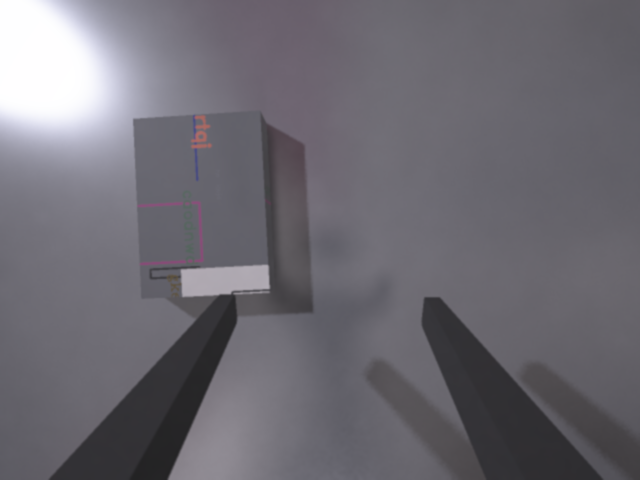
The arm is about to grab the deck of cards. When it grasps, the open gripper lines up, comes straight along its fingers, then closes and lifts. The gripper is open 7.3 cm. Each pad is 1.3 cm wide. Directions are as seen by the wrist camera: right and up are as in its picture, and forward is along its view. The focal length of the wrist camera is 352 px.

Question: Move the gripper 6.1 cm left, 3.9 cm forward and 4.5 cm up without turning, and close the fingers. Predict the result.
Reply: It's held firmly, and lifts cleanly.

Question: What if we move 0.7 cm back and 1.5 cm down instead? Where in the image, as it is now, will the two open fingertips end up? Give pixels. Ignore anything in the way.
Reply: [232, 350] and [428, 354]

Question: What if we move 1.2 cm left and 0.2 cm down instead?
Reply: [205, 312] and [390, 315]
